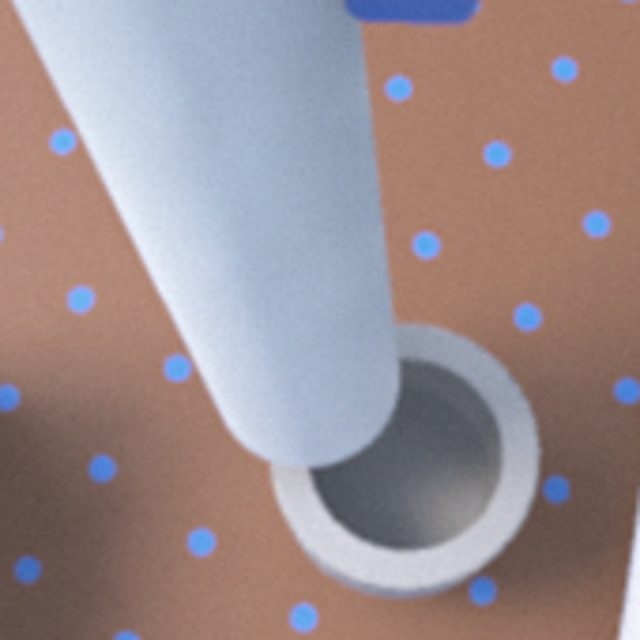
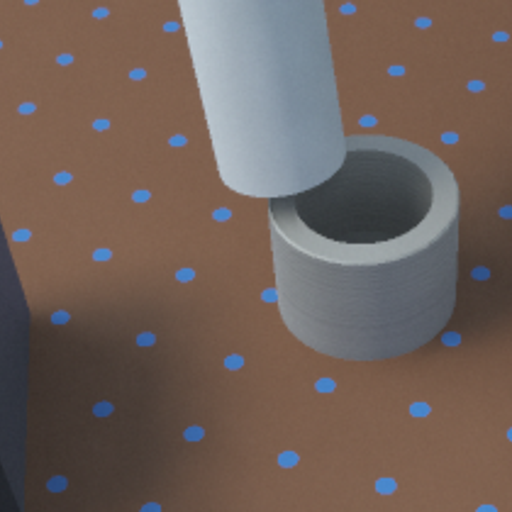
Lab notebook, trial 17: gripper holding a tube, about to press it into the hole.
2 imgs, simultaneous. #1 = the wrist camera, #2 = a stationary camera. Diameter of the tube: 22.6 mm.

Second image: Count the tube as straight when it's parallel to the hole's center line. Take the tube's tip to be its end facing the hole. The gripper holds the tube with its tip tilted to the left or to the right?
The tip is tilted to the right.
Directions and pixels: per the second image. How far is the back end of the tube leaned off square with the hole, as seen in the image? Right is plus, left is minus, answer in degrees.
-5°
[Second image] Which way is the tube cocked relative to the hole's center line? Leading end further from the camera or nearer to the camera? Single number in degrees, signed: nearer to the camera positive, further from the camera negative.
7
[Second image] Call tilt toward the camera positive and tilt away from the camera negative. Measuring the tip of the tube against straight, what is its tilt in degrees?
+7°
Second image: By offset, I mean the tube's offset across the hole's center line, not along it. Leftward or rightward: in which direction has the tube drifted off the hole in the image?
Leftward
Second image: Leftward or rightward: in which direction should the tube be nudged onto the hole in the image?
Rightward
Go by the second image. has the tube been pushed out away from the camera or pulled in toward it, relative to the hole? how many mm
pushed out away from the camera, 5.7 mm
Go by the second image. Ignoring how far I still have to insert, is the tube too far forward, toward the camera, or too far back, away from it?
It's too far back.
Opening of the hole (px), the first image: (405, 453)
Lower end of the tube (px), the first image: (307, 379)
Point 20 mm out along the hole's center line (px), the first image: (411, 426)
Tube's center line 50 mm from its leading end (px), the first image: (252, 194)
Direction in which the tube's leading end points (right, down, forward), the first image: [0.08, 0.16, 0.98]
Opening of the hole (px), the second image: (363, 195)
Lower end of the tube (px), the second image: (282, 159)
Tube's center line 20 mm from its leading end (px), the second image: (261, 52)
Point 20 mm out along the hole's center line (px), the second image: (359, 98)
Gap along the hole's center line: 4.4 mm
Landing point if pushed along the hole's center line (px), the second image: (284, 179)
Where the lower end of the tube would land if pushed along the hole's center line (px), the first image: (308, 386)
